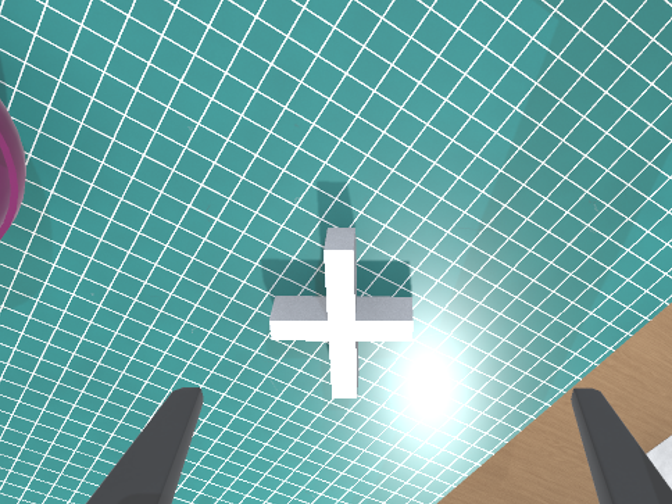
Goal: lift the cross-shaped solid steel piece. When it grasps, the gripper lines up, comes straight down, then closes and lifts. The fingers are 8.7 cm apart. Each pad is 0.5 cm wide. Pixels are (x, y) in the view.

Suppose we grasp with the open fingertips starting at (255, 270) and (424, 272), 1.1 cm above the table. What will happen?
It's held firmly, and lifts cleanly.
